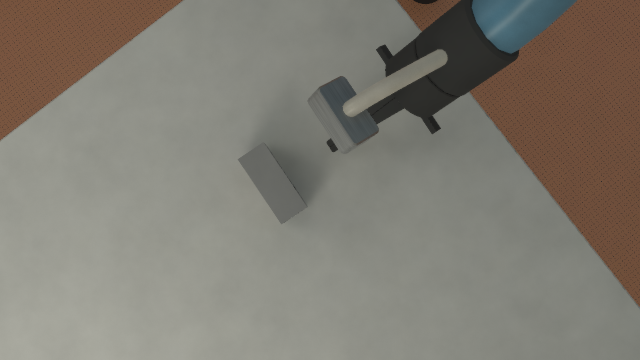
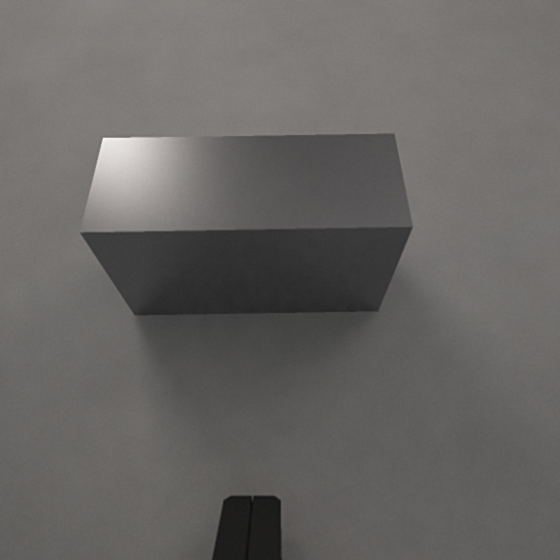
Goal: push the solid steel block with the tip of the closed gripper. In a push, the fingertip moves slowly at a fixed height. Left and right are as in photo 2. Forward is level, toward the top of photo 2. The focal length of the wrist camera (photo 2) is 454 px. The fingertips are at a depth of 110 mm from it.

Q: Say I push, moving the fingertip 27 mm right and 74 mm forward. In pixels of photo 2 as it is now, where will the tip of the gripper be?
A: [344, 248]

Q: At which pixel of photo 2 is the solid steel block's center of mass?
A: [253, 232]

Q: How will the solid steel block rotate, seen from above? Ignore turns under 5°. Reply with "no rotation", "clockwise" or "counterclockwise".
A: counterclockwise
